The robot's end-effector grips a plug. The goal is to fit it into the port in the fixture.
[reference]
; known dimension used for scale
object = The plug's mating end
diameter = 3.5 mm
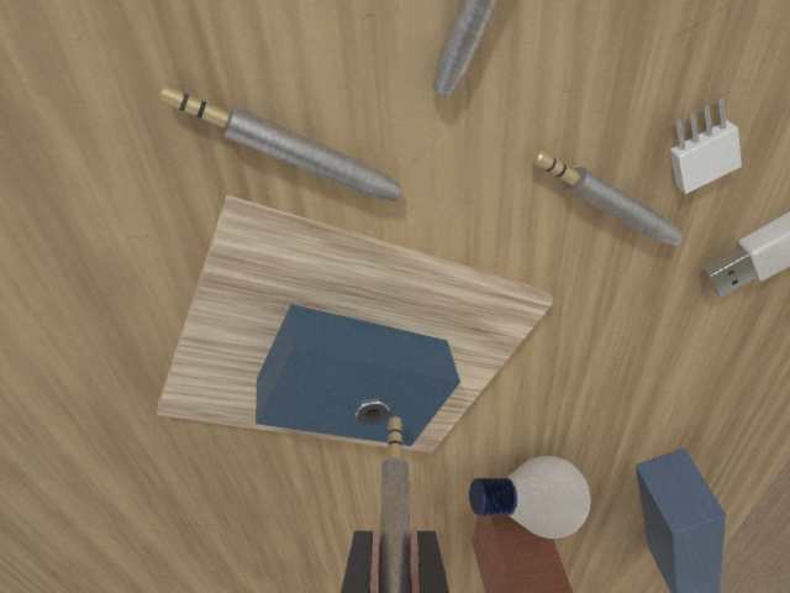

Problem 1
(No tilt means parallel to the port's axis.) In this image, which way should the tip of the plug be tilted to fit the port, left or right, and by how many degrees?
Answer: Left, 9 degrees

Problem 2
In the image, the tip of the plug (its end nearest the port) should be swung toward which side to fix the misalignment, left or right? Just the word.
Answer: left

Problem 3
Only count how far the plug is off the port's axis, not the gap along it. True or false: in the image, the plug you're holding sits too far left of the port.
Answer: False

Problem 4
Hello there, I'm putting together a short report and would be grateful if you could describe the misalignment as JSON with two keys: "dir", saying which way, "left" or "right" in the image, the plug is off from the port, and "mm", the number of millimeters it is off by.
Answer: {"dir": "right", "mm": 5.8}

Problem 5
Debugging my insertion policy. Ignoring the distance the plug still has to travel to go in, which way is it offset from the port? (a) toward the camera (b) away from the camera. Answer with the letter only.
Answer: a
